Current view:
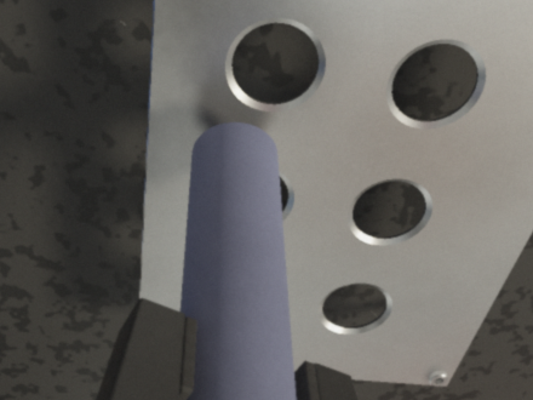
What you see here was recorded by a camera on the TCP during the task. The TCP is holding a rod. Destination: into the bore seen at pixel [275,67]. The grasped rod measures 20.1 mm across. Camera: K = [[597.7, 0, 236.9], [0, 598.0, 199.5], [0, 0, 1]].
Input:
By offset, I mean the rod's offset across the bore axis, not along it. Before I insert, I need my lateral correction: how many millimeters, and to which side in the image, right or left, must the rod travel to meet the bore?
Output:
11.1 mm, right
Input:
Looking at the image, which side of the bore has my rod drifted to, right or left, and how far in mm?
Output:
Left, 11.1 mm
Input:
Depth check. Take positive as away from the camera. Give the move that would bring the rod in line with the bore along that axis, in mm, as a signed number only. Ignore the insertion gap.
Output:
-16.2
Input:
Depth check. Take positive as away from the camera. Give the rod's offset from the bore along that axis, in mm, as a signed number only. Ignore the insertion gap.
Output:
+16.2
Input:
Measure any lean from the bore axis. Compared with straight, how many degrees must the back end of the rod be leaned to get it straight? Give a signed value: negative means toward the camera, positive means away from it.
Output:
-9°
